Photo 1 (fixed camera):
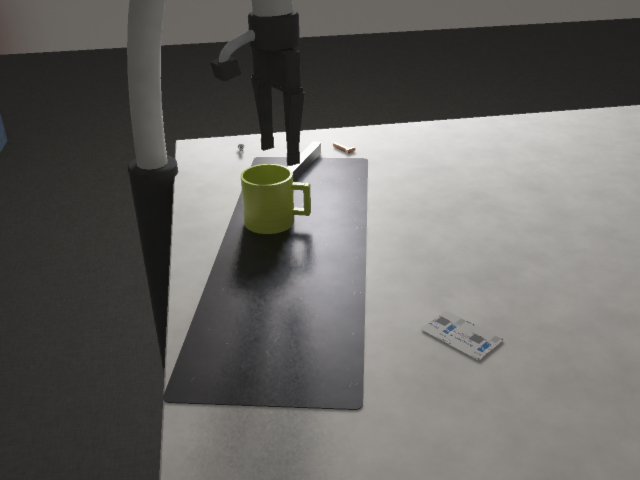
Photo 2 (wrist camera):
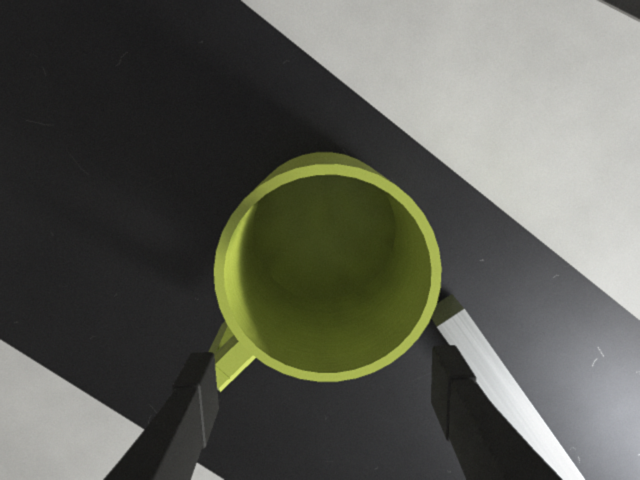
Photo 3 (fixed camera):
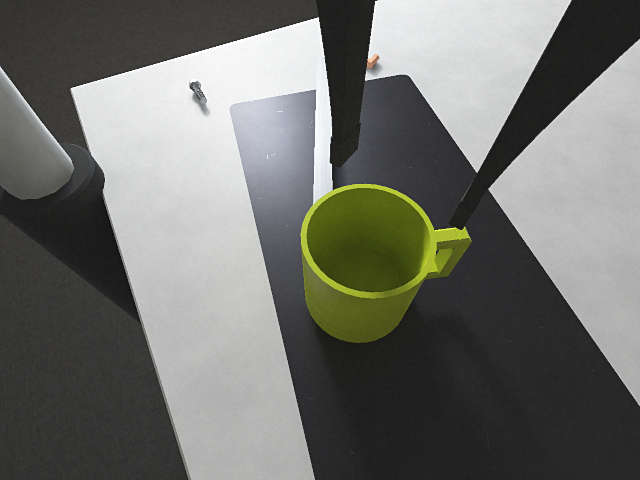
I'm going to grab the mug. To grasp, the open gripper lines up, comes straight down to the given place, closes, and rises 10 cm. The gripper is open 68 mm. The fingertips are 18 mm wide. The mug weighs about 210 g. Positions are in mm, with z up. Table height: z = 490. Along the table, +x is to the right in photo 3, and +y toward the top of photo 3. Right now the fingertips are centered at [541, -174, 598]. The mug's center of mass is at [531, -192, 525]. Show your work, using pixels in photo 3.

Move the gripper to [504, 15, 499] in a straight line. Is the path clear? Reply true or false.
Path of the gripper's tip: [399, 183] to [327, 111]
Height above the table: 108 mm to 9 mm
Nothing is in the way.
Answer: true
